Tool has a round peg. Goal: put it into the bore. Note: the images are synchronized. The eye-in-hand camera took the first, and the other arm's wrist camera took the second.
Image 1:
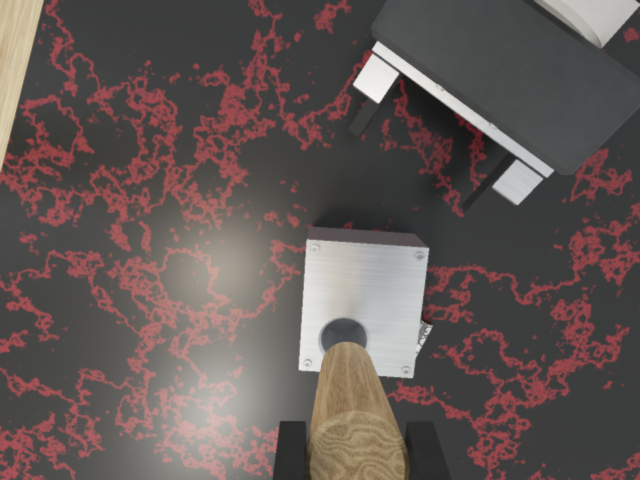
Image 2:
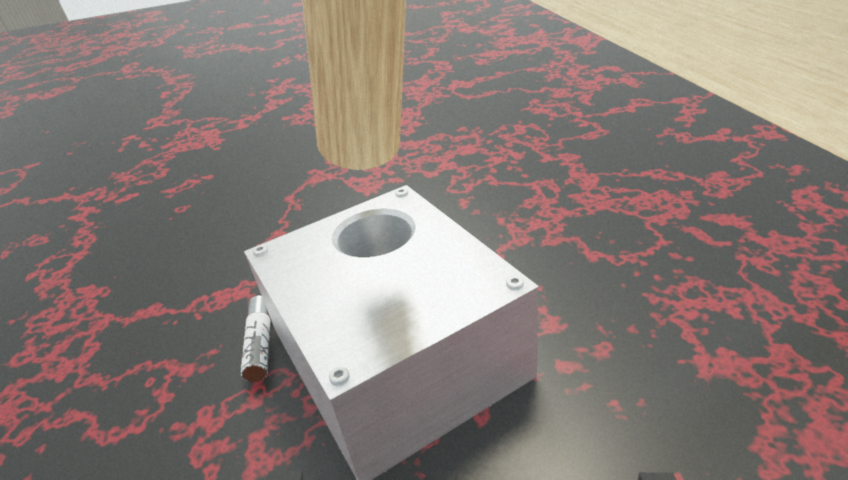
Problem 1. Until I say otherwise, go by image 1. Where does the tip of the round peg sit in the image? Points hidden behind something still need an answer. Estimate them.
[346, 367]
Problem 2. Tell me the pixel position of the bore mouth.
[344, 341]
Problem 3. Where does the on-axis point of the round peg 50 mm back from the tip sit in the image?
[349, 393]
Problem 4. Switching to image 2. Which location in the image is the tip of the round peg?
[358, 145]
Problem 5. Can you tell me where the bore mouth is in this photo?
[373, 231]
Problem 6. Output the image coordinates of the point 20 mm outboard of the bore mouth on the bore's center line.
[364, 189]
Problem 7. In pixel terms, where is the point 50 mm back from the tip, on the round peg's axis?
[354, 9]
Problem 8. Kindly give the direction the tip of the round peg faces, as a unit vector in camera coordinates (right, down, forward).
[-0.07, 0.66, 0.75]
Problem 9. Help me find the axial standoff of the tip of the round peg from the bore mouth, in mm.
40 mm
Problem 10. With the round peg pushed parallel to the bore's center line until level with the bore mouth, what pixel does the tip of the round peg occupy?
[377, 234]
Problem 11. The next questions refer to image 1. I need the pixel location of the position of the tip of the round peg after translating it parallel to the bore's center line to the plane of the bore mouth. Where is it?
[344, 337]
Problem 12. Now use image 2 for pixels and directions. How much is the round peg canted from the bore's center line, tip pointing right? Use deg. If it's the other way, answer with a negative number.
-8
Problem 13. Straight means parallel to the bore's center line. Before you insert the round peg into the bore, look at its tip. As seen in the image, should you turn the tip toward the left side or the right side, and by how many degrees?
The right side, 8 degrees
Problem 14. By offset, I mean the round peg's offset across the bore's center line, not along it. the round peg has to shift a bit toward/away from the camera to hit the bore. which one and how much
away, 3 mm
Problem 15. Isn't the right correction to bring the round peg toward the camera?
No
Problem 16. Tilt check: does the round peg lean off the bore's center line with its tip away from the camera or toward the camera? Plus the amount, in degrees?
Away, 15°
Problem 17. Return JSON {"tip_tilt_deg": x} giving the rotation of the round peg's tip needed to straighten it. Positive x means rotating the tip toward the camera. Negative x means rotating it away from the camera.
{"tip_tilt_deg": 15}
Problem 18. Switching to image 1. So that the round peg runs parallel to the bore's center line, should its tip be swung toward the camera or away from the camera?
Toward
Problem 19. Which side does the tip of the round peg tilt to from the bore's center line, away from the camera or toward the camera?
Away
